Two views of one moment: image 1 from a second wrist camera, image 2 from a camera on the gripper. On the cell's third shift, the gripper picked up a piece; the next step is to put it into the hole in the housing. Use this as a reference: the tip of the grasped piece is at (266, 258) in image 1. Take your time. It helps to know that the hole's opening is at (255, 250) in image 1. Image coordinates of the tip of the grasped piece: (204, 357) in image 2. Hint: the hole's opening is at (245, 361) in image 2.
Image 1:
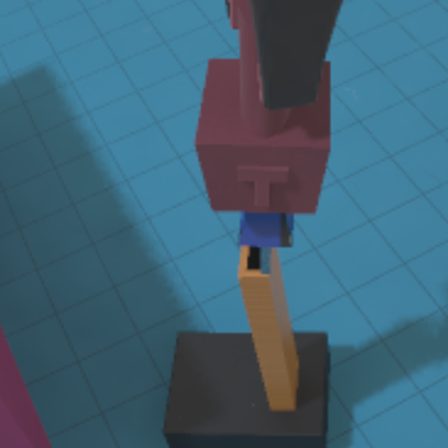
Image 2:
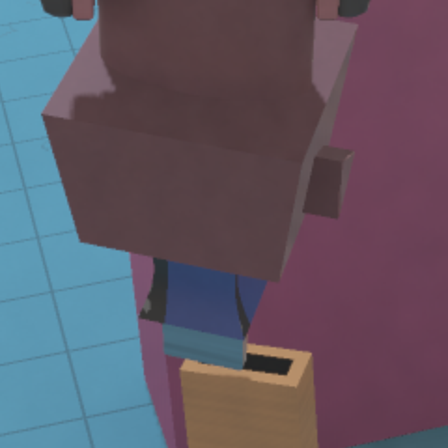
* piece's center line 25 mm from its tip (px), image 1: (266, 140)
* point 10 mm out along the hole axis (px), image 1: (247, 212)
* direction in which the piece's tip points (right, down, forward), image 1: [0.00, 0.79, 0.62]
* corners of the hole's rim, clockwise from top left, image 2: (206, 346), (294, 359), (286, 376), (197, 363)
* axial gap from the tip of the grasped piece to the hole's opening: 1.6 mm
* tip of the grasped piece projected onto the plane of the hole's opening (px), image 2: (206, 372)
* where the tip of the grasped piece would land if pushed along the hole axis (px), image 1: (267, 264)

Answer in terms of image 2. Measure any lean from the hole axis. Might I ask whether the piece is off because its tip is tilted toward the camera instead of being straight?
No

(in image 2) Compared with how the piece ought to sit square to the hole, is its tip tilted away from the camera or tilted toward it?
Away from the camera

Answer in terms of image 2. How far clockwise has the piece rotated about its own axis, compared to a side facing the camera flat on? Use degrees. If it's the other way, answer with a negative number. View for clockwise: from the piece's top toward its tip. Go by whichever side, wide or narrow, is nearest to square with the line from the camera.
17

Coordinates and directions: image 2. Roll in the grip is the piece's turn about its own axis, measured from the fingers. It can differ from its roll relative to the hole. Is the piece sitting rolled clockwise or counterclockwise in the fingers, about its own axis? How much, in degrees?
clockwise, 17 degrees

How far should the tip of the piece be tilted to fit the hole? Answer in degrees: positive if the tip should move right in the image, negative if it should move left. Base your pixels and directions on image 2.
+4°

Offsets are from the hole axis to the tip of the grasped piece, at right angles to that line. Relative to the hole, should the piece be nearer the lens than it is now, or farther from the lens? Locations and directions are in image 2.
Farther

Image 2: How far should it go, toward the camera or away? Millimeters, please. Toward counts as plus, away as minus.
-1.0 mm

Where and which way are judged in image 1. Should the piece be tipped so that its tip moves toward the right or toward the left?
Its tip should move toward the right.
